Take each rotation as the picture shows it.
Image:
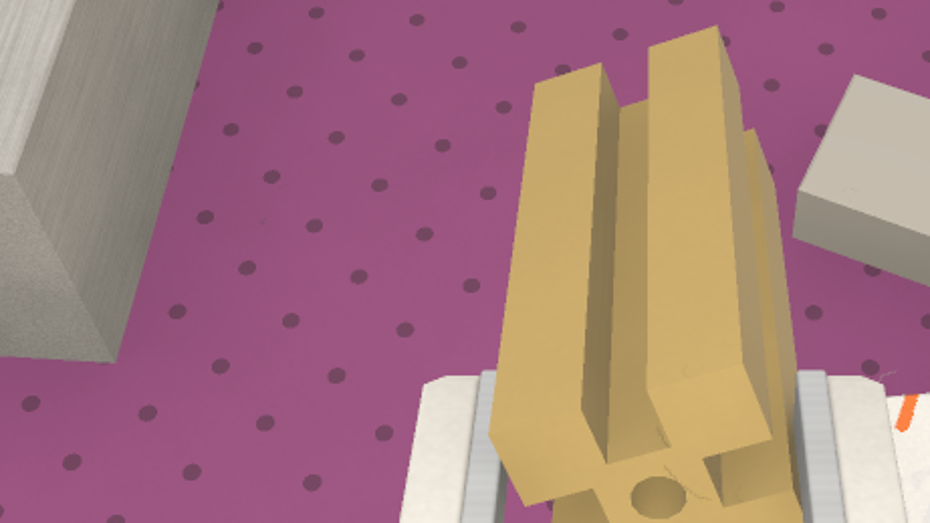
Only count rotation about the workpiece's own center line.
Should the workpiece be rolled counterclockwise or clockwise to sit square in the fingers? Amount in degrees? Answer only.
Clockwise, 19°
